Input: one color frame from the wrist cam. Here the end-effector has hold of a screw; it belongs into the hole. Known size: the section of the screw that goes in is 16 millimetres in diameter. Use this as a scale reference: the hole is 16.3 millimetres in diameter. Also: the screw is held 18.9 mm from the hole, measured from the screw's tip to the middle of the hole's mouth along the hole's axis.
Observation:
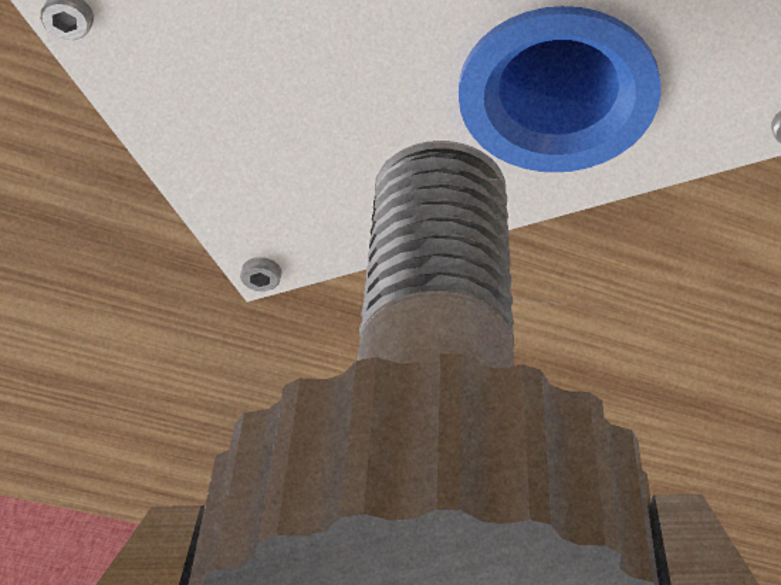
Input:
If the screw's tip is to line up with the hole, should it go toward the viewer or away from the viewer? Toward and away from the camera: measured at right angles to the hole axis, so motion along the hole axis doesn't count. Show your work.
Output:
Tip at (441, 187), hole at (559, 97)
Gap along the axis ≈ 18.9 mm
Pushed straight in, it lands at (444, 88)
Its miss has a component of 12.9 px toward the viewer
Scale that way ≈ 5.9 px/mm
Offset = 12.9 / 5.9 = 2.2 mm
Answer: away
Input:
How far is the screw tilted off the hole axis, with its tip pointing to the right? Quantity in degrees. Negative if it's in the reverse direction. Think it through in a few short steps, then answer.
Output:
Tip at (441, 187)
30 mm back along its center line: (435, 399)
If it were straight, that would be at (434, 401)
The difference has a component of 1.1 px to the right
At about 10.38 px/mm, that's 1.1 / 10.38 = 0.1 mm
Its back end leans asin(0.1 / 30) = 0° that way
Answer: 0
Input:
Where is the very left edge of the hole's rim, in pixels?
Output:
(499, 99)
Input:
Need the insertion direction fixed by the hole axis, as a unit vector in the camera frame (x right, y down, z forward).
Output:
[-0.04, -0.62, 0.78]
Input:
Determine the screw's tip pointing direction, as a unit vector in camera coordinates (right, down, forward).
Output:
[-0.04, -0.61, 0.79]
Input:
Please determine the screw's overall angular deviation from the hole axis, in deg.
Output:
1
